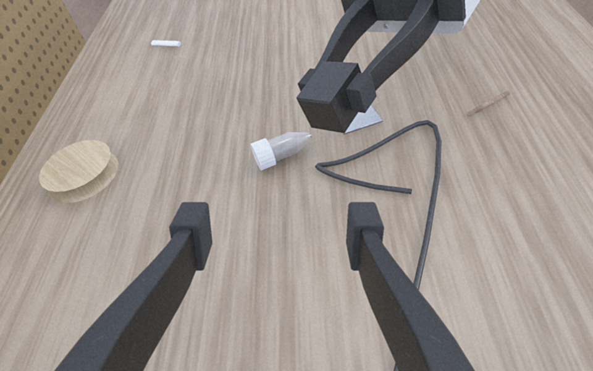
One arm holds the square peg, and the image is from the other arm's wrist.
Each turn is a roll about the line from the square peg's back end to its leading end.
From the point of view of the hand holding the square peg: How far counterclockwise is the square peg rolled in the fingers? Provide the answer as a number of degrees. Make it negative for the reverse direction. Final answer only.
-2
